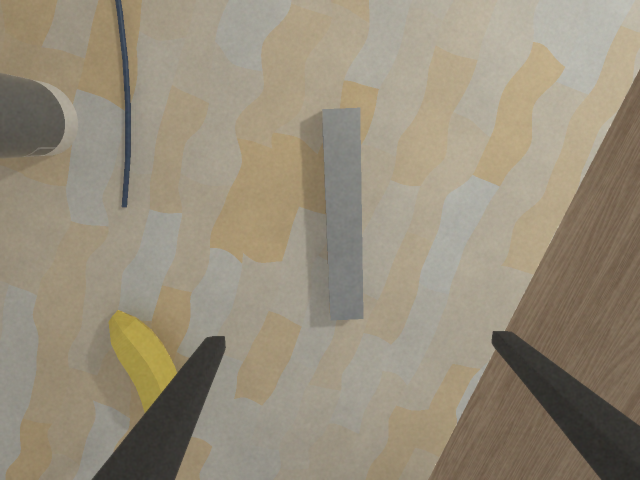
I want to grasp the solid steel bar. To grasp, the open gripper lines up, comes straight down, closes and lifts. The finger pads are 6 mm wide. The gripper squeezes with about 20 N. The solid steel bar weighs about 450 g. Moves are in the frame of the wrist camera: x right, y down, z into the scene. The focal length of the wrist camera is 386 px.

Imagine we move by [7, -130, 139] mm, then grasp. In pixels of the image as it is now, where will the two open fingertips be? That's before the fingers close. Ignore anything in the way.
[285, 98] and [412, 96]

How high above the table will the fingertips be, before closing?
5 mm

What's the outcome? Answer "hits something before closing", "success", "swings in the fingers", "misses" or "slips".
misses
